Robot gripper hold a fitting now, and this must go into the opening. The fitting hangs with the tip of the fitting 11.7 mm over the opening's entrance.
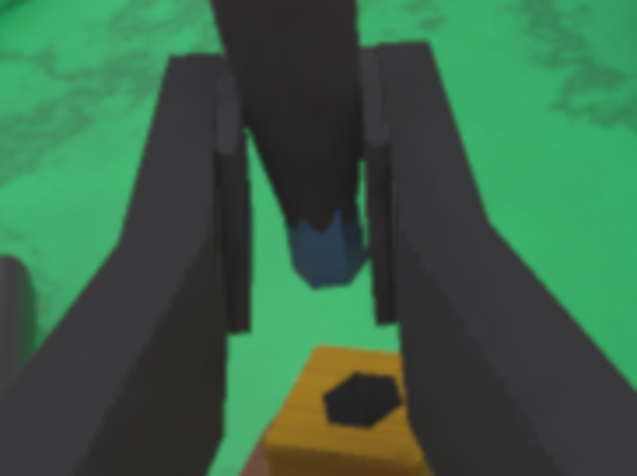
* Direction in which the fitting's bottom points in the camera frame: [0.15, 0.92, 0.37]

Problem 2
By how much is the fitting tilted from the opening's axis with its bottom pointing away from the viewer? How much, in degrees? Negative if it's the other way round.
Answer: 1

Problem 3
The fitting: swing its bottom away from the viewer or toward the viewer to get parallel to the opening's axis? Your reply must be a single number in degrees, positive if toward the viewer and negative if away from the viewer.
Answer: 1

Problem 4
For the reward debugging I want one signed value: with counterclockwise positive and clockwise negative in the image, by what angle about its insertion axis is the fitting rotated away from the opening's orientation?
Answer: 23°

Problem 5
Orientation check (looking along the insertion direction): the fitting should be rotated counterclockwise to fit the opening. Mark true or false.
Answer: False
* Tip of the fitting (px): (331, 268)

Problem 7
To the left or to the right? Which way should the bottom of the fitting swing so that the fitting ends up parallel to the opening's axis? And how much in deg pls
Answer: 3° right

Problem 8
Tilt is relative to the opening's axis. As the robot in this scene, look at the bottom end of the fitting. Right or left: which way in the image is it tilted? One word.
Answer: left

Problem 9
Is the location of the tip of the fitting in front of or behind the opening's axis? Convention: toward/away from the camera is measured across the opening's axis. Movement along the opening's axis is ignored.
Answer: Behind
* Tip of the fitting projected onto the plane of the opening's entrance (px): (355, 371)
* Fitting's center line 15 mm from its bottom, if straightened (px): (298, 126)
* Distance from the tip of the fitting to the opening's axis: 4.0 mm
